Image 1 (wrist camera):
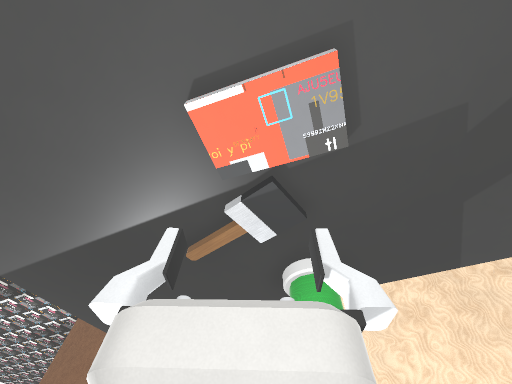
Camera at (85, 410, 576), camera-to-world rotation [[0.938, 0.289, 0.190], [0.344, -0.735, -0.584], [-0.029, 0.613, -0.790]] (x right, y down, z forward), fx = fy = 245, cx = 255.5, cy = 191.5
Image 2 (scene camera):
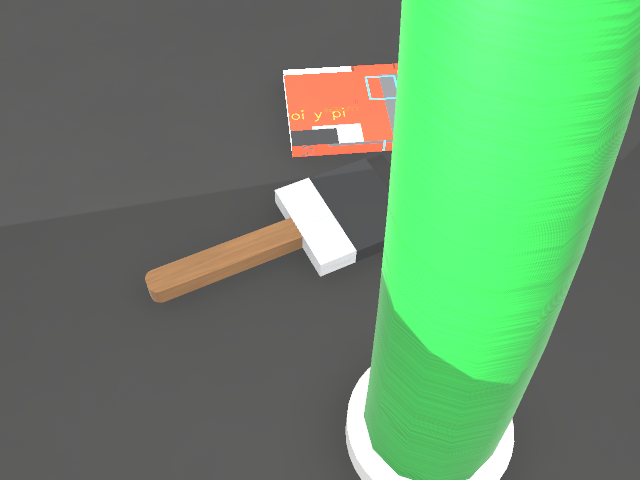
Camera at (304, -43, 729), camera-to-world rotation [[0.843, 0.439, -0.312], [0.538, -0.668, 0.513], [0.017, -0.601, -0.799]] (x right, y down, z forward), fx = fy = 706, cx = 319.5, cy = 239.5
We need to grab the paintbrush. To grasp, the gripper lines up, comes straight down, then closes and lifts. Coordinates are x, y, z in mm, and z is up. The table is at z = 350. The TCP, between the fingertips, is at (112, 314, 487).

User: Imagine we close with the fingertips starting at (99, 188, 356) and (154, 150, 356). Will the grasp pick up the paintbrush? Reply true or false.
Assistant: true
